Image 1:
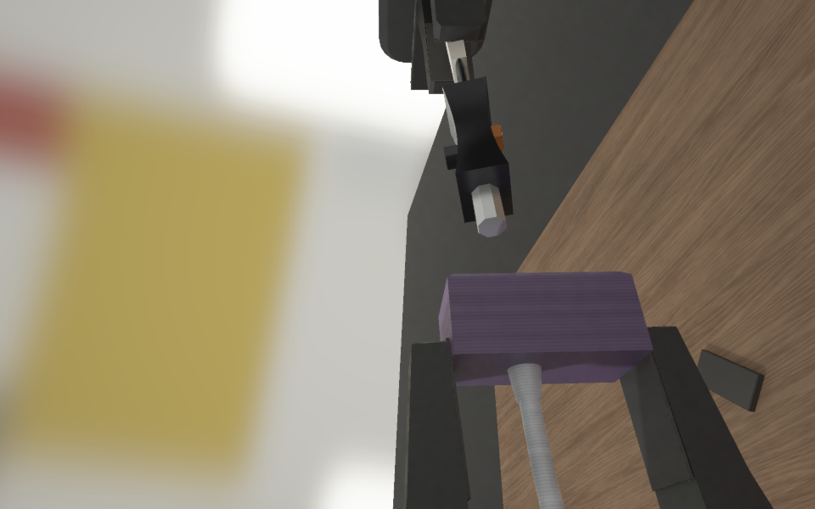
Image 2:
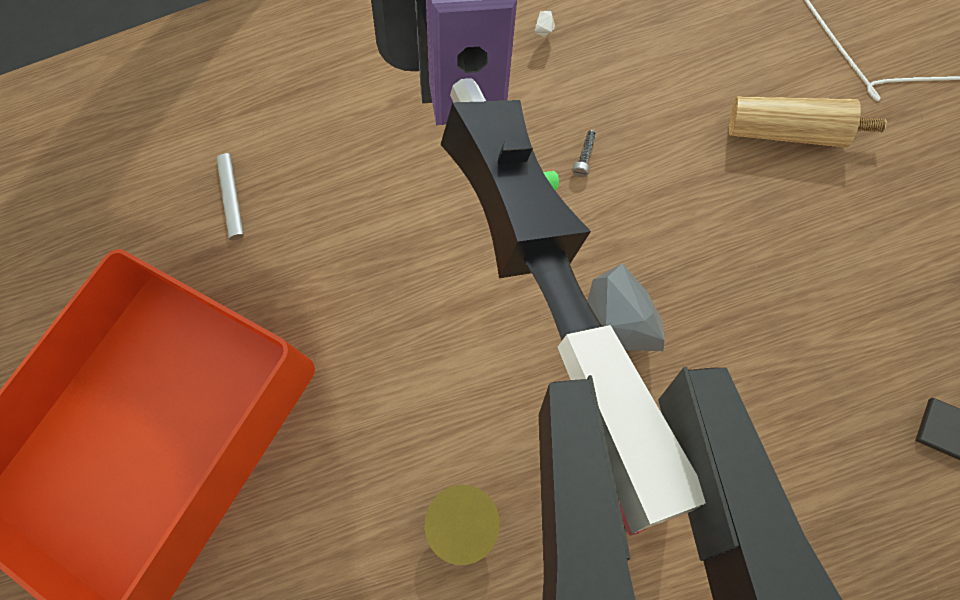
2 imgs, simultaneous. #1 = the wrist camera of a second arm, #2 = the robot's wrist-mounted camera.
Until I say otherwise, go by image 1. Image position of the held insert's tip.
(492, 227)
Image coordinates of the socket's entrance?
(512, 290)
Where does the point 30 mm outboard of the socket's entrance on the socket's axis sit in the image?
(493, 171)
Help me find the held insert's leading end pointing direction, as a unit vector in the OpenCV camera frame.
[0.04, 0.74, -0.67]
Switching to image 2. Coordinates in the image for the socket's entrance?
(472, 60)
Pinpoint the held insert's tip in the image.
(463, 89)
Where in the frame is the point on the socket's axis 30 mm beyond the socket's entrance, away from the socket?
(494, 161)
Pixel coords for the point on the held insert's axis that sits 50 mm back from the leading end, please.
(558, 284)
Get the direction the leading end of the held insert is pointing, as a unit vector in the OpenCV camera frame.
[-0.34, -0.83, 0.45]
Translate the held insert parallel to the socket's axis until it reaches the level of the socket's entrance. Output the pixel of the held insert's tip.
(455, 49)
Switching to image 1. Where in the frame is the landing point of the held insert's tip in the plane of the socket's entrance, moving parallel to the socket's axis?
(499, 281)
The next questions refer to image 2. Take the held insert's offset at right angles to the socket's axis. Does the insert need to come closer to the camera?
No.
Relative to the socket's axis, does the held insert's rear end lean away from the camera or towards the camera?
Away
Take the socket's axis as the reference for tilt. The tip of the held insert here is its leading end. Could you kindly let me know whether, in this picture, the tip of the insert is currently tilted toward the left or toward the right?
The tip is tilted toward the left.
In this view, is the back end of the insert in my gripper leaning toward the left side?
No
